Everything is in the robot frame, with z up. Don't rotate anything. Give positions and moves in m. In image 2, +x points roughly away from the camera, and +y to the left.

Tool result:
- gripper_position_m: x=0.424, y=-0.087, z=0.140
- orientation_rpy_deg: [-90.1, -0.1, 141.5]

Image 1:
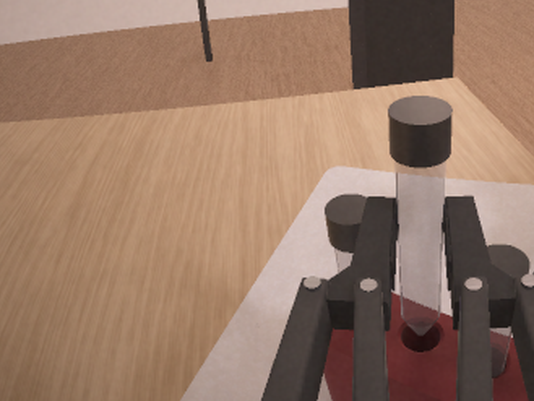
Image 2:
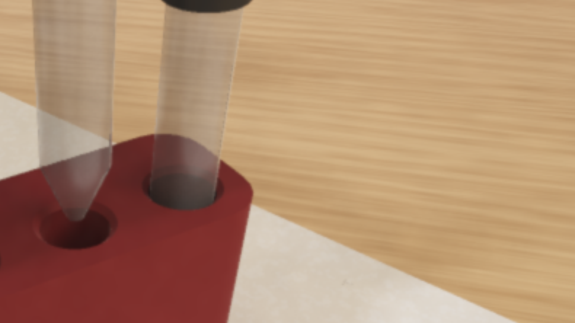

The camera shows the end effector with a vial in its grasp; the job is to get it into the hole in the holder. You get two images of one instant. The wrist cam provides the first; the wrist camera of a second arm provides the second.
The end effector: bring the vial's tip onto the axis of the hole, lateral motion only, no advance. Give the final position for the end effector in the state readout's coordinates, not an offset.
x=0.424, y=-0.087, z=0.140
